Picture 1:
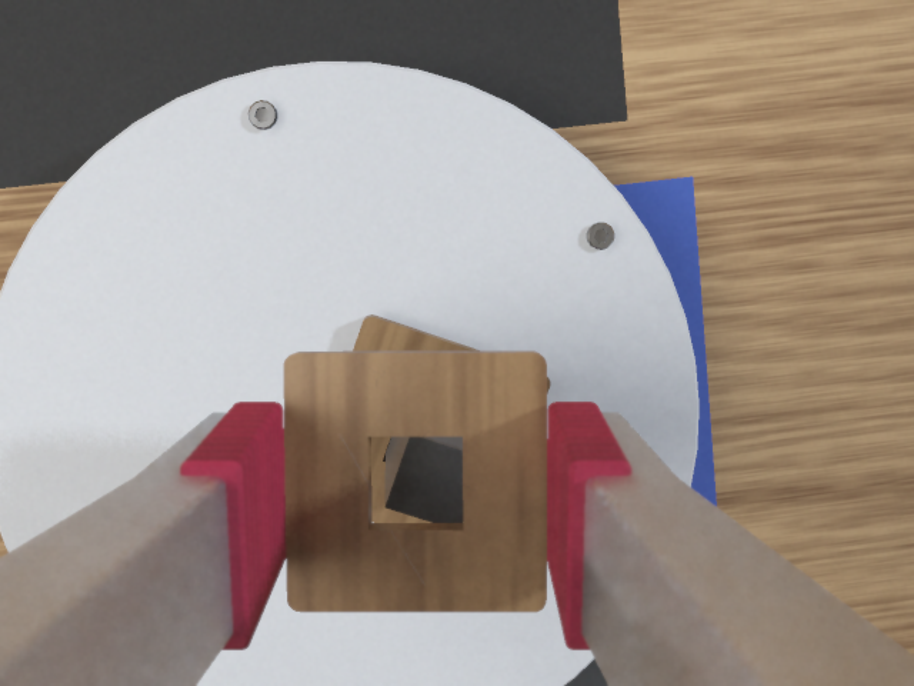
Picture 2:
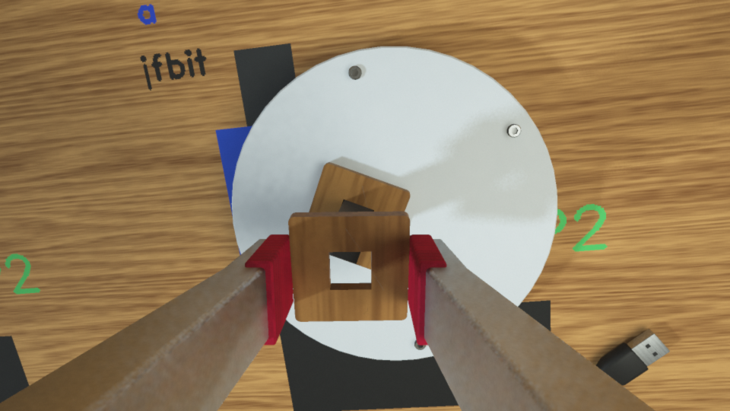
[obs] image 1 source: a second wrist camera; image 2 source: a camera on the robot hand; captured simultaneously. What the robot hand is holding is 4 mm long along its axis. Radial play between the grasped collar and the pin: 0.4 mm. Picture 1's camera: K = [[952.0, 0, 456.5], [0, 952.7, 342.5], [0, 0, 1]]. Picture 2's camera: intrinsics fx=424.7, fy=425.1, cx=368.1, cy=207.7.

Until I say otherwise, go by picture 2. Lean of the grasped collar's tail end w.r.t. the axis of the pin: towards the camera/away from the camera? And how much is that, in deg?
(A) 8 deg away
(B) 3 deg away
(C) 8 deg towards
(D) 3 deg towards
B
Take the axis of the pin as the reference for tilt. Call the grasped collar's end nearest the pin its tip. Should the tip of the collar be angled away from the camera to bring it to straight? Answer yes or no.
yes
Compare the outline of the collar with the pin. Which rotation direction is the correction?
Clockwise
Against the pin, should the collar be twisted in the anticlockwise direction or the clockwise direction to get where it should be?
clockwise
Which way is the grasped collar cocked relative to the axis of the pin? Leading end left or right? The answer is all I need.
left
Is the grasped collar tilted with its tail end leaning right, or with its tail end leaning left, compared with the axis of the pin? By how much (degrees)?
right, 6 deg
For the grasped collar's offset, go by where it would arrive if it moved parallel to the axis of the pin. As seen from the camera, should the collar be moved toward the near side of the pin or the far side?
near
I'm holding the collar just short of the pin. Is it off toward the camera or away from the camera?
It's off away from the camera.
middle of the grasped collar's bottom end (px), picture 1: (417, 477)
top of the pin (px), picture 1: (435, 483)
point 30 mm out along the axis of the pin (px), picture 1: (447, 556)
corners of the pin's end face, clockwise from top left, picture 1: (410, 433), (485, 458), (459, 531), (384, 507)
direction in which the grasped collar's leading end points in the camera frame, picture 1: [0.02, -0.06, 1.00]
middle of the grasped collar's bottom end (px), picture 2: (350, 264)
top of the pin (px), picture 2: (345, 242)
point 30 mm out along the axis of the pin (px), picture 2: (330, 281)
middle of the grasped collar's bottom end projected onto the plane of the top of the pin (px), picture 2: (353, 253)
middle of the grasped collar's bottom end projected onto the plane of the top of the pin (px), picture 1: (415, 459)
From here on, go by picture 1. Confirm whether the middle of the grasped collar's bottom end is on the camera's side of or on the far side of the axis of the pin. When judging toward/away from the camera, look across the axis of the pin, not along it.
camera's side
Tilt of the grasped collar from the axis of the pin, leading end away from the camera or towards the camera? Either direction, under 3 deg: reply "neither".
away
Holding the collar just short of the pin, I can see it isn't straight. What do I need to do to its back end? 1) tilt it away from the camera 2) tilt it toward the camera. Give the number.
1
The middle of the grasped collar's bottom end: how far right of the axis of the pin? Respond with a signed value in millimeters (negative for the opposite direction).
-2.4
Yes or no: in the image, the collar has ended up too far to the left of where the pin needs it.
Yes
